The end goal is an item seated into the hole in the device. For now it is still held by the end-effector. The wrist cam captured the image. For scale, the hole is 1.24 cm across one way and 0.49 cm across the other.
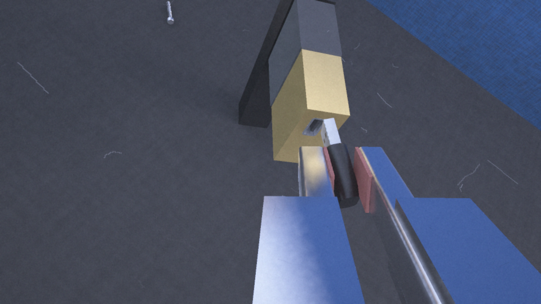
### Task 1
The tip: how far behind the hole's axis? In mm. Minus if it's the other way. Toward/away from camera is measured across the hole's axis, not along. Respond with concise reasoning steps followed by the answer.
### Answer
Tip at (326, 125), hole at (314, 127)
Gap along the axis ≈ 6.6 mm
Pushed straight in, it lands at (325, 112)
Its miss has a component of 13.5 px toward the viewer
Scale that way ≈ 1.24 px/mm
Offset = 13.5 / 1.24 = 10.9 mm
=> -10.9

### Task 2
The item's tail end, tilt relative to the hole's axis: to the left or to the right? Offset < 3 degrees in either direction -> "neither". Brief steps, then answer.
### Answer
Tip at (326, 125)
30 mm back along its center line: (345, 192)
If it were straight, that would be at (334, 191)
The difference has a component of 10.9 px to the right
At about 2.64 px/mm, that's 10.9 / 2.64 = 4.1 mm
Its tail end leans asin(4.1 / 30) = 8° that way, so its tip points to the left
=> right

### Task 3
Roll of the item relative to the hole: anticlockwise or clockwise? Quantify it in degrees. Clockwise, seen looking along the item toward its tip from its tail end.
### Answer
anticlockwise, 19 degrees

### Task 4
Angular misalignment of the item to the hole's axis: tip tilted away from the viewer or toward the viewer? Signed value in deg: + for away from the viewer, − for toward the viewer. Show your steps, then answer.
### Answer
Tip at (326, 125)
30 mm back along its center line: (345, 192)
If it were straight, that would be at (334, 191)
The difference has a component of 2.7 px away from the viewer
At about 1.01 px/mm, that's 2.7 / 1.01 = 2.7 mm
Its tail end leans asin(2.7 / 30) = 5° that way, so its tip points toward the viewer
=> -5

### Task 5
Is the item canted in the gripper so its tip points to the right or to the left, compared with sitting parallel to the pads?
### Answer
left
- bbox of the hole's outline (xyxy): [304, 119, 324, 134]
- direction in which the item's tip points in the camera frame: [-0.18, -0.89, 0.42]
